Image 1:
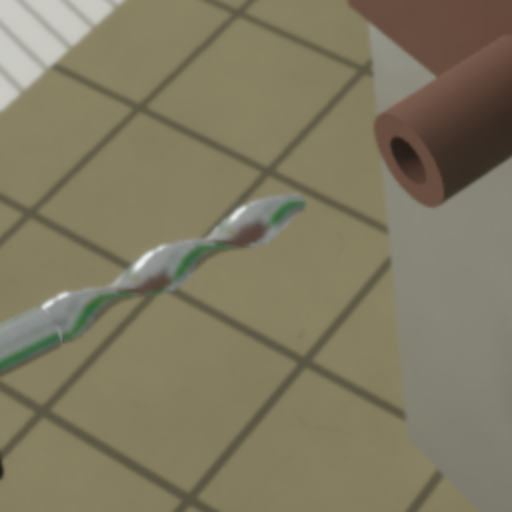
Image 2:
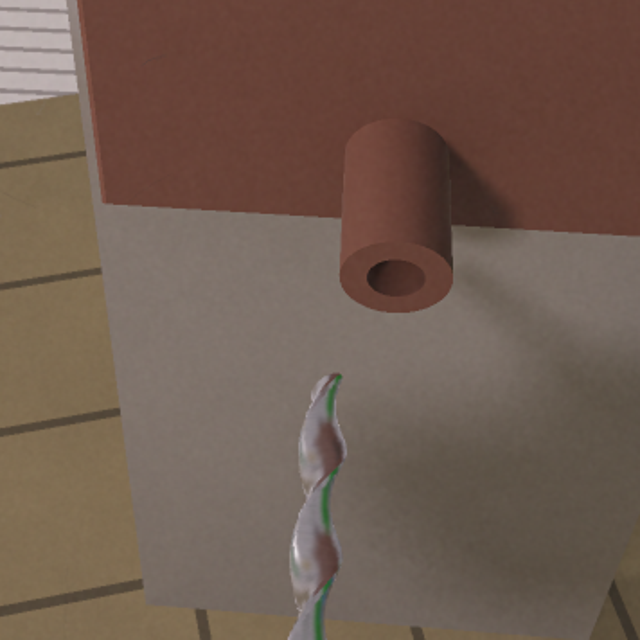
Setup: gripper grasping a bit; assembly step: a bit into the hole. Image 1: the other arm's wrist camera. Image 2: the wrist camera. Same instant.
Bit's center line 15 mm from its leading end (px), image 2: (319, 501)
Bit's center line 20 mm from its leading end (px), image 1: (151, 276)
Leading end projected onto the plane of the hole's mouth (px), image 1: (372, 155)
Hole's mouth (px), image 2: (396, 278)
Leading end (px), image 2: (326, 386)
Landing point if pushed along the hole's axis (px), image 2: (330, 300)
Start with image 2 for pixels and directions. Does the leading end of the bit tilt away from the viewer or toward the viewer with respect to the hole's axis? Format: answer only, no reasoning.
Away
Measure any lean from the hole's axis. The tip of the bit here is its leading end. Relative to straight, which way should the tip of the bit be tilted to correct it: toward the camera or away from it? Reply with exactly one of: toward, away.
toward
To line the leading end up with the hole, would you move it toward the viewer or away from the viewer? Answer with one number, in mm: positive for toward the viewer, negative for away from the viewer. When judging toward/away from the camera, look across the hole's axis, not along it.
4.5
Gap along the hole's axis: 11.5 mm
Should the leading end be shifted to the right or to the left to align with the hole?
Right
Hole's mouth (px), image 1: (408, 161)
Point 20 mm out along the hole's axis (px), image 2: (395, 436)
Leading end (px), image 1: (297, 204)
